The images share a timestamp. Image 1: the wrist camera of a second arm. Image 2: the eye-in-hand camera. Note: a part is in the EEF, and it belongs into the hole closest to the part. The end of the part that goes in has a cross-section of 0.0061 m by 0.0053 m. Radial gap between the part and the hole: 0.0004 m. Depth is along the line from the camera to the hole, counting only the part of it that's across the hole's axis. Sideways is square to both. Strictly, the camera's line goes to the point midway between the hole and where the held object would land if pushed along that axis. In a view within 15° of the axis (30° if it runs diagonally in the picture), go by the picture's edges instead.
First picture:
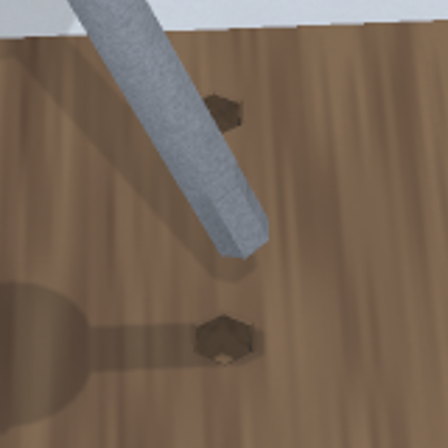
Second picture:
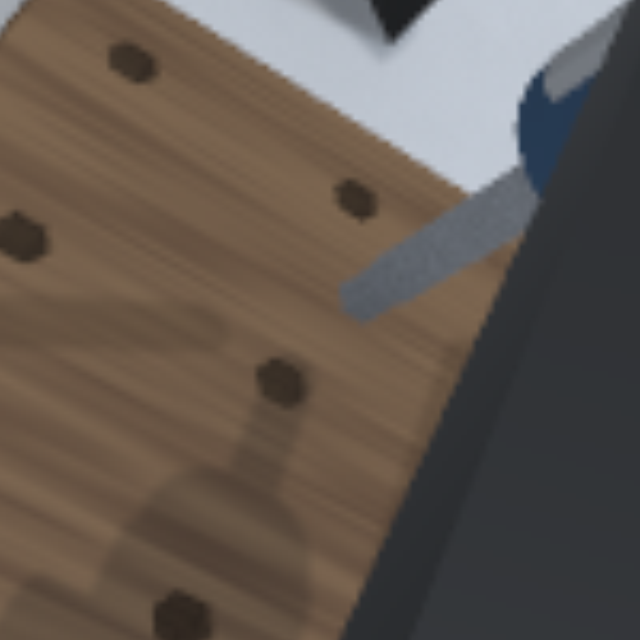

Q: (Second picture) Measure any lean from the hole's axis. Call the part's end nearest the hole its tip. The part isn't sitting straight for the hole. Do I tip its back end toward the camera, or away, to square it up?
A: Away

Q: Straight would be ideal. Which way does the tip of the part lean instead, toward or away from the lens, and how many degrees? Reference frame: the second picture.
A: Away from the lens, 23°

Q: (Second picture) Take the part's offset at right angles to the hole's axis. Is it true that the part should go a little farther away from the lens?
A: No

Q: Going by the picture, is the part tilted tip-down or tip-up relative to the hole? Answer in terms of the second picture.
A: tip-up

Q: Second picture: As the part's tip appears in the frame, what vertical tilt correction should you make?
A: Tip tilted down
